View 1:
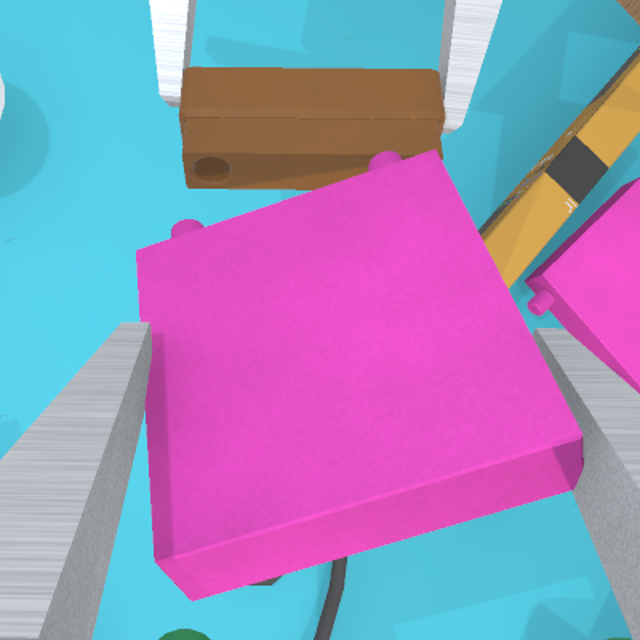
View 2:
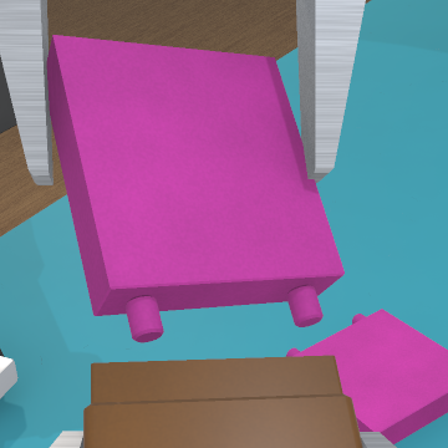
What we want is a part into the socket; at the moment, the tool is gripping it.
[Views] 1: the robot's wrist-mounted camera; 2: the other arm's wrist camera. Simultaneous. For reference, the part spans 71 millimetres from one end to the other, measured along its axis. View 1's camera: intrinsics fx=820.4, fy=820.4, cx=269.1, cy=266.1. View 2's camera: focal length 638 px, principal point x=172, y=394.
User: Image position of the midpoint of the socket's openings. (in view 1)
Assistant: x=311, y=172

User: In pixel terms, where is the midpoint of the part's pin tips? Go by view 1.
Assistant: x=285, y=197

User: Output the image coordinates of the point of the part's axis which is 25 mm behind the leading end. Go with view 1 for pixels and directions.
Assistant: x=309, y=286

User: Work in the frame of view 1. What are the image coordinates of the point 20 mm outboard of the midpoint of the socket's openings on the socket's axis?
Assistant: x=312, y=253

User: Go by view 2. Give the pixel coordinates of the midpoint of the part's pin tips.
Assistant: x=233, y=329

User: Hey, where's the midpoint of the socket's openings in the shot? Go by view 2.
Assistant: x=212, y=372

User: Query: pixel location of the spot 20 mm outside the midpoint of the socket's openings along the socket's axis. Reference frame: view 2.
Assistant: x=203, y=298

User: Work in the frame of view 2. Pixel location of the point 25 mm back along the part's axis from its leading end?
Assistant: x=206, y=230

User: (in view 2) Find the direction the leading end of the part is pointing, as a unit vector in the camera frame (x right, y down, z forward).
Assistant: [0.23, 0.94, -0.24]

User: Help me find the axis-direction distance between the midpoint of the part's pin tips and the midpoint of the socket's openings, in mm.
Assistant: 9.0

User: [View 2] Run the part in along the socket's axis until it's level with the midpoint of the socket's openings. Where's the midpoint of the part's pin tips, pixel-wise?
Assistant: x=238, y=364

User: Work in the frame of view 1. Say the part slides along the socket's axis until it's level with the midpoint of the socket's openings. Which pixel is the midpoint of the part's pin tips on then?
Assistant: x=285, y=162

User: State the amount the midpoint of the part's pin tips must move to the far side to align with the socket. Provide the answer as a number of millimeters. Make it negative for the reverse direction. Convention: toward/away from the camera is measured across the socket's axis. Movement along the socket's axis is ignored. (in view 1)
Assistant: +3.3

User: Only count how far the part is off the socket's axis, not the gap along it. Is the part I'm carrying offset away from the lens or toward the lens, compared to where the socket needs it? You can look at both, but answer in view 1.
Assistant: It's offset toward the lens.

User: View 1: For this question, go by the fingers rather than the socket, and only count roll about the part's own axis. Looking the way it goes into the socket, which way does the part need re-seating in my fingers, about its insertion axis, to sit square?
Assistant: Clockwise

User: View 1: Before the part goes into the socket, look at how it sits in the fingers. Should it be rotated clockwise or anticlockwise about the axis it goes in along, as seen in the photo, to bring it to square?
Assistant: It should be rotated clockwise.

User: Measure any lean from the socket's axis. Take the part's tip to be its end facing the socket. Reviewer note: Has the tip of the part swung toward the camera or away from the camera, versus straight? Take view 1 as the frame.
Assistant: The tip has swung 12.7° away from the camera.

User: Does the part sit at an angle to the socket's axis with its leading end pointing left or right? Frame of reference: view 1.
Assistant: Left

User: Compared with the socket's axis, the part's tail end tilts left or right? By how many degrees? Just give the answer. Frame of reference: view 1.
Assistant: 10.4° right

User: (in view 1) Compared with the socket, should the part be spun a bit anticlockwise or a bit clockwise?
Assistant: clockwise
